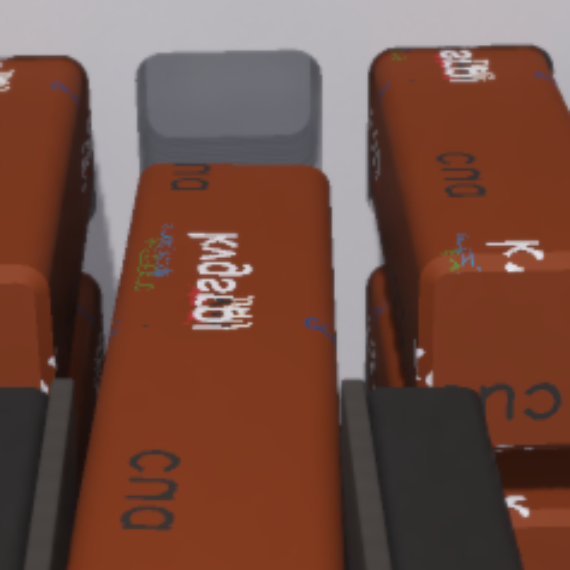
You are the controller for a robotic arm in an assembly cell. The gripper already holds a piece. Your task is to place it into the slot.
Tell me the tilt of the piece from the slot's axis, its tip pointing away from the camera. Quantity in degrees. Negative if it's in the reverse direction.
0

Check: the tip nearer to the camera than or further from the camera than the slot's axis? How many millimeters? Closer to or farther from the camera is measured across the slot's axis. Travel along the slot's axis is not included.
2.5 mm further

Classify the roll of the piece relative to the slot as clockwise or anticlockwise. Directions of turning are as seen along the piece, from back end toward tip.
clockwise

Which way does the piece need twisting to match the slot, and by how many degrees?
Counterclockwise, 2°
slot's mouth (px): (230,140)
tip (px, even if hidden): (233,249)
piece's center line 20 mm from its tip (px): (226,355)
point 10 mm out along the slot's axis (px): (231,180)
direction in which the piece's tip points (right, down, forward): [0.02, -0.48, 0.88]
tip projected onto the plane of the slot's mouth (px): (231,166)
